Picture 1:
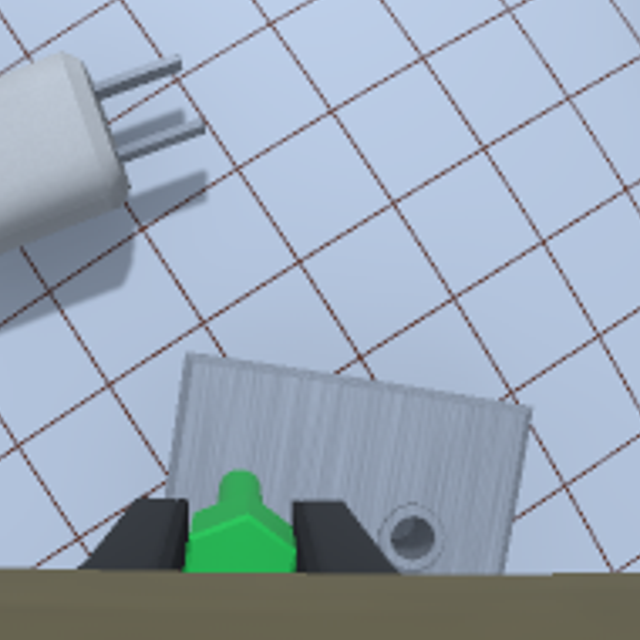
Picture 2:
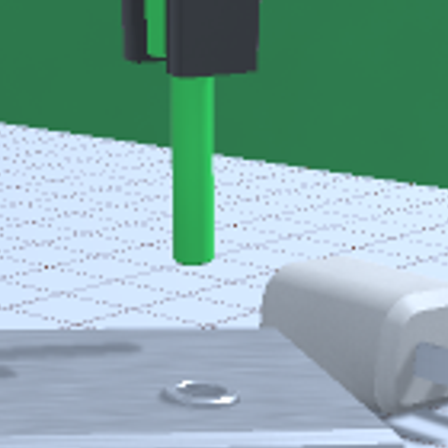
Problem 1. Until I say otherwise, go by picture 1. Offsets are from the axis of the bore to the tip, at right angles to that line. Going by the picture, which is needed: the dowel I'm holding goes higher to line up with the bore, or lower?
lower

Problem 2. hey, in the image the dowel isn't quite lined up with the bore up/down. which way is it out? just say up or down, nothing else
up

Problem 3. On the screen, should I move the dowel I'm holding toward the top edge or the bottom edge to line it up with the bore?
bottom

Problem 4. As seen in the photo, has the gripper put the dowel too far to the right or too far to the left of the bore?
It has put it too far to the left.

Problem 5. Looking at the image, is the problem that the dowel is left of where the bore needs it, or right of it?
It's left of it.

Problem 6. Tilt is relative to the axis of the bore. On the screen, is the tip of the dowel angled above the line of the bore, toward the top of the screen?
Yes

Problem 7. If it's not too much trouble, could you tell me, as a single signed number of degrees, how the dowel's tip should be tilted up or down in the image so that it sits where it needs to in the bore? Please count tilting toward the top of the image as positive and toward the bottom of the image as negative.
-5.0°

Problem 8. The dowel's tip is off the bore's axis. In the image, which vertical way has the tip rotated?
Up
